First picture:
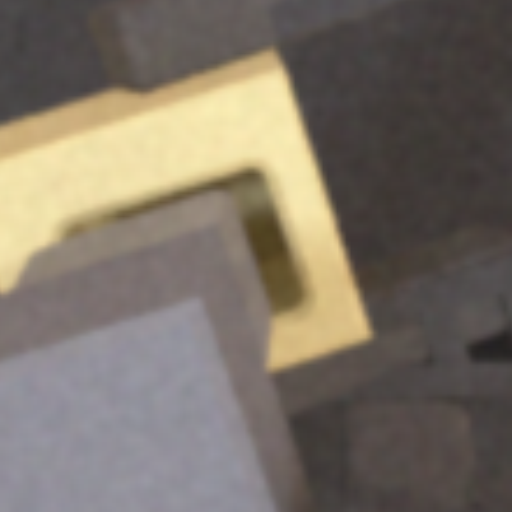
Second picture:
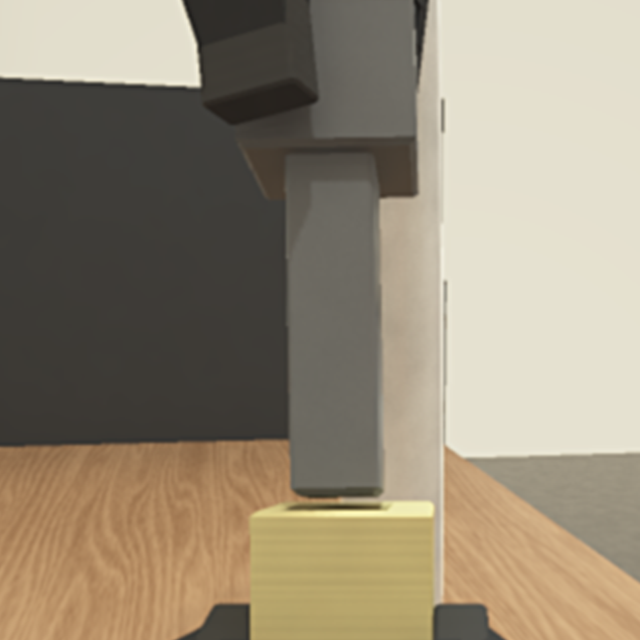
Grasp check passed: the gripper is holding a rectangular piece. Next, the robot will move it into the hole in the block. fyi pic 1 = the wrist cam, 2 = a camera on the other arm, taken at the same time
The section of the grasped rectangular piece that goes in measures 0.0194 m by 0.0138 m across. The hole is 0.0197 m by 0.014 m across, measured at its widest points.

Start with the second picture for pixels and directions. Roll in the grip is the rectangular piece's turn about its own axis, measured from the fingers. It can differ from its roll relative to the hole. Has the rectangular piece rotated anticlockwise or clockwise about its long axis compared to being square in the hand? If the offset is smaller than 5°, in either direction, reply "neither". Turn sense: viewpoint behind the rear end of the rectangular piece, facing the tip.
anticlockwise
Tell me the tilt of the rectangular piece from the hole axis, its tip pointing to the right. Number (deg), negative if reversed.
0.7
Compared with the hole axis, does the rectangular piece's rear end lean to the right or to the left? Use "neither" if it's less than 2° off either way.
neither
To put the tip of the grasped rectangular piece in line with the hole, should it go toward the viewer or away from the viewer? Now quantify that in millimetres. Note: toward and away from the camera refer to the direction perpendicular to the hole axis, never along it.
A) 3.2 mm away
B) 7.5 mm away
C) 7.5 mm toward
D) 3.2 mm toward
D
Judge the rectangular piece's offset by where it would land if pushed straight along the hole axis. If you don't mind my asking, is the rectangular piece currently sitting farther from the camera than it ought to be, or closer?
farther
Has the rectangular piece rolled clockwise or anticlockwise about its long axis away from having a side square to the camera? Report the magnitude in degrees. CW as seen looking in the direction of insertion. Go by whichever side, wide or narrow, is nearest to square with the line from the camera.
5.1° clockwise
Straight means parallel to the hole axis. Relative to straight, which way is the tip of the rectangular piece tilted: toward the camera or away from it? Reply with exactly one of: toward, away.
toward
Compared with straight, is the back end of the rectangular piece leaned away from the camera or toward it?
Away from the camera
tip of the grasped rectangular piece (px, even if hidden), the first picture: (151, 287)
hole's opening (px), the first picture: (183, 269)
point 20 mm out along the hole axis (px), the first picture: (185, 313)
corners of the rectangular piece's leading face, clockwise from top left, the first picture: (40, 257), (221, 198), (262, 317), (83, 374)
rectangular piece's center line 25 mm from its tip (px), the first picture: (129, 358)
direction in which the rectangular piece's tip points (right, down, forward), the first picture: [0.00, -0.19, 0.98]
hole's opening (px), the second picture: (340, 507)
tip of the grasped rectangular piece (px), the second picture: (339, 496)
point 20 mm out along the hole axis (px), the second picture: (339, 380)
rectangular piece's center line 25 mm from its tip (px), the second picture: (337, 342)
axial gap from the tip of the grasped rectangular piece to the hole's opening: 1.5 mm
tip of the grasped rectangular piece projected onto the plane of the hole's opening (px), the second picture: (339, 506)
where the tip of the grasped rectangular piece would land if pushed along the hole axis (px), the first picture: (151, 284)
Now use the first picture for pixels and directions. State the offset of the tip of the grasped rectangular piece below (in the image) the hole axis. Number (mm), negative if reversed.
1.3
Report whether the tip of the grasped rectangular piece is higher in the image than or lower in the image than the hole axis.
lower
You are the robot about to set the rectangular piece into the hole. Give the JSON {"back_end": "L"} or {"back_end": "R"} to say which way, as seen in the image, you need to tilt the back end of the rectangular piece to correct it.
{"back_end": "R"}
